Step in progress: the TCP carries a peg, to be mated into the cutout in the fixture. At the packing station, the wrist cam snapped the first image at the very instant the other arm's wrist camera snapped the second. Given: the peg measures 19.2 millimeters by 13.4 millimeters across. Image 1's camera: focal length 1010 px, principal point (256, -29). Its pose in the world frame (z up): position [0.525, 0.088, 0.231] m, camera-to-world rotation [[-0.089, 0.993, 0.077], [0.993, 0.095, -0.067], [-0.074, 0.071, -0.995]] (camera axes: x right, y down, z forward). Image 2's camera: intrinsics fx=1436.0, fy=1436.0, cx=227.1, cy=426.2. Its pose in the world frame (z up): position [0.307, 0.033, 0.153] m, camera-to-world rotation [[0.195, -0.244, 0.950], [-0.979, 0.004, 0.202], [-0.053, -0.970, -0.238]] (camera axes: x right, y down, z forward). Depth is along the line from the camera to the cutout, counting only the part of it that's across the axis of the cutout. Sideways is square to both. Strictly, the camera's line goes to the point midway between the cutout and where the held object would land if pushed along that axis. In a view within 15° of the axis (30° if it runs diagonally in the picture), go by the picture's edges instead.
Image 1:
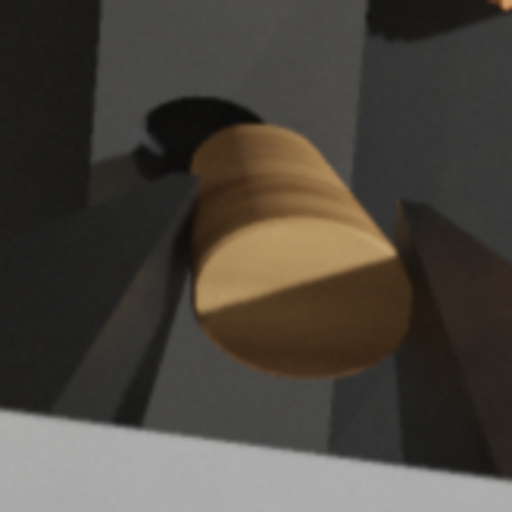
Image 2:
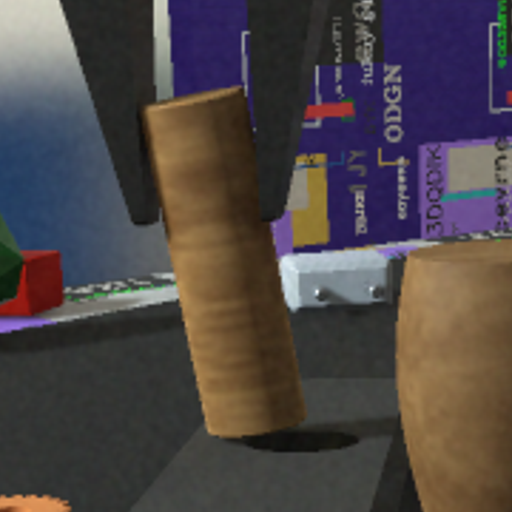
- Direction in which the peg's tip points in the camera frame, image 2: [0.19, 0.93, 0.31]
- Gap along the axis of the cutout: 2.8 mm
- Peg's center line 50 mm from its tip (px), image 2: (204, 162)
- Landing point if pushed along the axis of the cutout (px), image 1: (260, 165)
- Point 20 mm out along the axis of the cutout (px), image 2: (296, 335)
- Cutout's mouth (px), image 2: (301, 441)
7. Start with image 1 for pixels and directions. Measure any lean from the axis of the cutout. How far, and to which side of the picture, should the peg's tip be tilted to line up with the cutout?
5° to the right
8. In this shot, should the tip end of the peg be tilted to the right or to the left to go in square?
It should be tilted to the right.
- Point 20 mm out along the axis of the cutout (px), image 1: (184, 189)
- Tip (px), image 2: (257, 424)
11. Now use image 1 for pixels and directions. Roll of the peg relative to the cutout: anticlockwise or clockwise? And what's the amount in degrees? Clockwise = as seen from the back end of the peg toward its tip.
Clockwise, 1°
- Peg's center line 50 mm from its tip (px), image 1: (292, 263)
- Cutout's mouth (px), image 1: (204, 150)
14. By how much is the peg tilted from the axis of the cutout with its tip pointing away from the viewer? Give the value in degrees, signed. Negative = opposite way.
+8
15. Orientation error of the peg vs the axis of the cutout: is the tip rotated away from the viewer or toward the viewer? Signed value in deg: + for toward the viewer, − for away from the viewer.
-8
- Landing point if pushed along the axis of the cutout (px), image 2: (258, 439)
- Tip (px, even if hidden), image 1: (259, 170)
